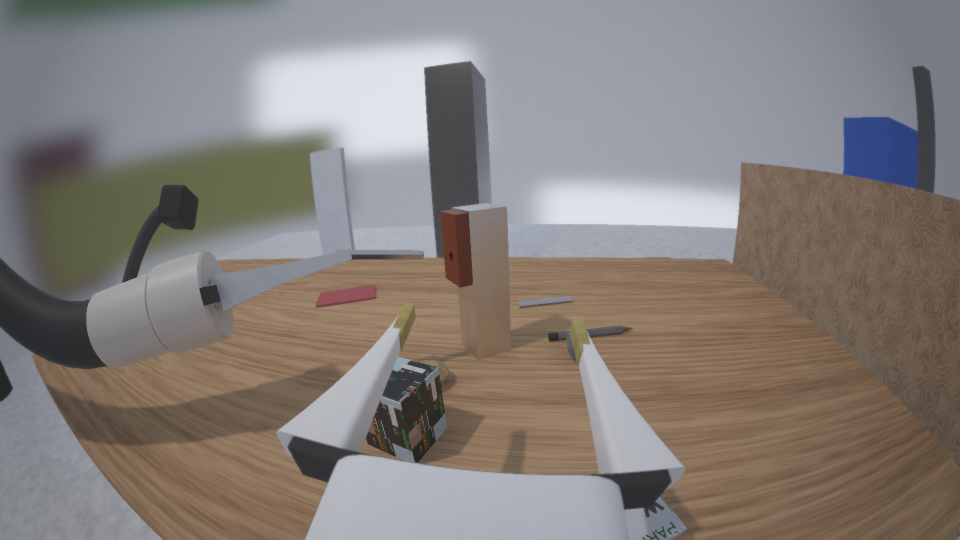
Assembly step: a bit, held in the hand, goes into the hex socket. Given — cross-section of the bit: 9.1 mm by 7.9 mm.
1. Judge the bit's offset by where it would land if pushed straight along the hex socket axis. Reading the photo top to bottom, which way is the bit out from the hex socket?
Toward the top
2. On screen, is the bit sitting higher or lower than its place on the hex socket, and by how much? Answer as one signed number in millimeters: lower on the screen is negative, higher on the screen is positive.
+6 mm
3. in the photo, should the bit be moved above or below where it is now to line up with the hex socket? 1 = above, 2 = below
2
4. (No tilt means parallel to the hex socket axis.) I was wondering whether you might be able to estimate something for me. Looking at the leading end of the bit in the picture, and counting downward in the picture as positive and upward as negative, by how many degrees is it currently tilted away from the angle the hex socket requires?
+11°
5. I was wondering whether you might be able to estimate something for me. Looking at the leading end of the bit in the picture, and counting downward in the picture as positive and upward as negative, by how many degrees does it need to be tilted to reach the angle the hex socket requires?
-11°
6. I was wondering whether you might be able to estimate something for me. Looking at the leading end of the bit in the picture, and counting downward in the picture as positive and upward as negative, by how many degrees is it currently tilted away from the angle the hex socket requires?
+11°
